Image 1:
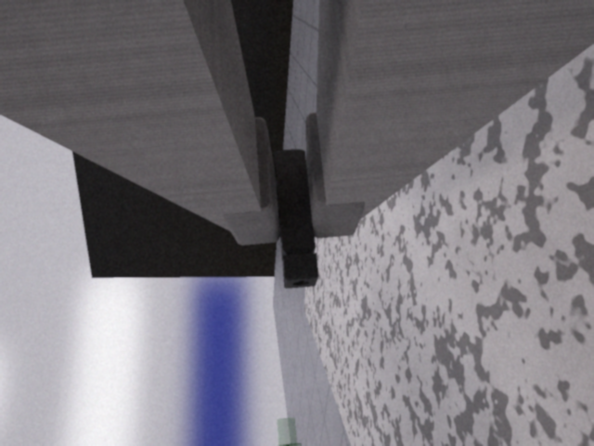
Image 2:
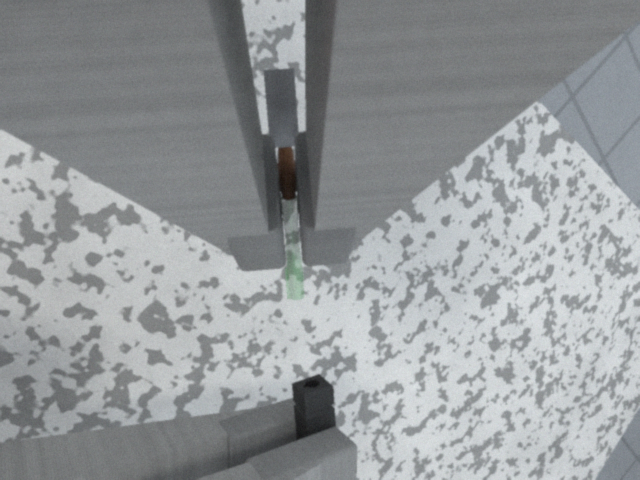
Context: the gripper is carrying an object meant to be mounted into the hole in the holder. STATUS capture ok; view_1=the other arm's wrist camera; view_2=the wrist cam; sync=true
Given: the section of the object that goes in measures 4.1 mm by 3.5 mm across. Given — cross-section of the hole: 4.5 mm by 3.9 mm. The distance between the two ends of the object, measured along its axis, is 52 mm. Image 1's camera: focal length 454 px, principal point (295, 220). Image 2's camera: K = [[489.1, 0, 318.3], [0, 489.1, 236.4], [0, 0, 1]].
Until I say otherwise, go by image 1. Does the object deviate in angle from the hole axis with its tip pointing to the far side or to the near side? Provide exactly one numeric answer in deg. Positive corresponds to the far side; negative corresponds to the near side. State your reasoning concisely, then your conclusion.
If it were straight, the object would be seen about 92° from end-on
It's seen about 92° from end-on
Its tail end leans 92 - 92 = 0°
Final answer: 0
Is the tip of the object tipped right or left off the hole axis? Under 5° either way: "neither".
neither
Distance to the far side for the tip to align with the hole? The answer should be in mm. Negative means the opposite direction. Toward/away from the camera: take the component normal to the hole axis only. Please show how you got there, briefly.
Image 1: tip at (285, 418), hole at (301, 283)
Image 2: tip at (297, 297), hole at (312, 383)
Let g be the gap along the axis, d the offset away from image 1's camera, and s the offset to the right in image 1
s ≈ -5.7 mm
In image 1 it looks 25.7 mm out along the axis: 0.97 g + 0.24 d + 0.01 s = 25.7
In image 2 it looks -2.1 mm across the axis (right is positive): 0.88 d - 0.48 s = -2.1
Solving: g = 27.9 mm, d = -5.5 mm
Final answer: 5.5
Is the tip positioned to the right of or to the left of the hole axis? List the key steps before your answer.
Tip at (285, 418), hole at (301, 283)
Gap along the axis ≈ 27.9 mm
Pushed straight in, it lands at (275, 279)
Its miss has a component of 25.3 px left
Scale that way ≈ 4.46 px/mm
Offset = 25.3 / 4.46 = 5.7 mm
Final answer: left
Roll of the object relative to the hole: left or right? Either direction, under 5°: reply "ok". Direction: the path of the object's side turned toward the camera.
right
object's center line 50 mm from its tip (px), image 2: (279, 79)
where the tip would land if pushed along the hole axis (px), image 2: (305, 400)
